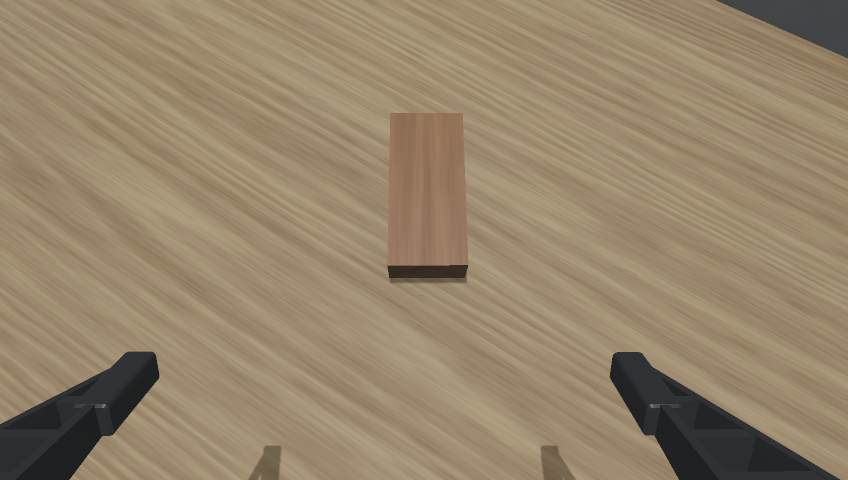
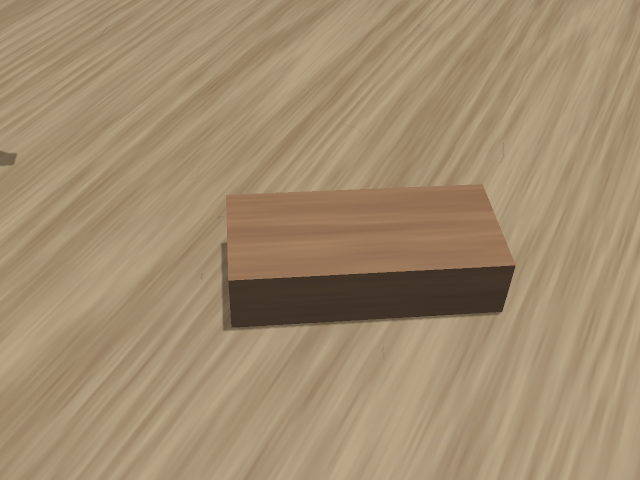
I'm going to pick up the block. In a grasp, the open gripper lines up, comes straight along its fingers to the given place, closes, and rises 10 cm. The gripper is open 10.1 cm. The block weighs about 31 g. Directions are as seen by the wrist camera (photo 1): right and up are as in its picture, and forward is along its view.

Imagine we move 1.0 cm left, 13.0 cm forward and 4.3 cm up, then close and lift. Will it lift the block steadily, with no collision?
Yes

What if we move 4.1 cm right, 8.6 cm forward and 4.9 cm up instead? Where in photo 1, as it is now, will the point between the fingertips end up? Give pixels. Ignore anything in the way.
(507, 184)

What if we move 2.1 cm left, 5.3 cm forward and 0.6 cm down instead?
(332, 345)

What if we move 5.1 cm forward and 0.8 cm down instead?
(397, 353)

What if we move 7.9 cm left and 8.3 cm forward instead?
(194, 313)

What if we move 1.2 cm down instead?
(385, 420)

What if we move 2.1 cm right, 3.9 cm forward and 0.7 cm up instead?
(464, 309)

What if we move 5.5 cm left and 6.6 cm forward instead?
(240, 320)
